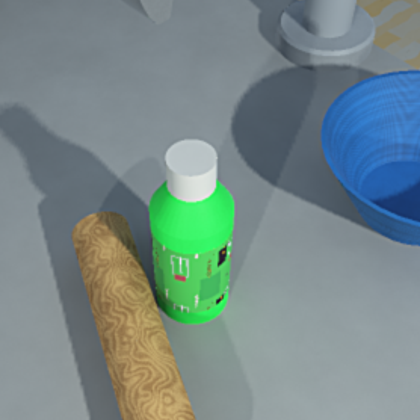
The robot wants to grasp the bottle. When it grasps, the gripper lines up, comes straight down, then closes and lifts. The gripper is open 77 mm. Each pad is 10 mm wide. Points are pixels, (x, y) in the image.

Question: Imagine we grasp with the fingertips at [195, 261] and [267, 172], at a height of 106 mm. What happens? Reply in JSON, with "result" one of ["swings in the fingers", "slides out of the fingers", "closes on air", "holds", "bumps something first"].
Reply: {"result": "closes on air"}
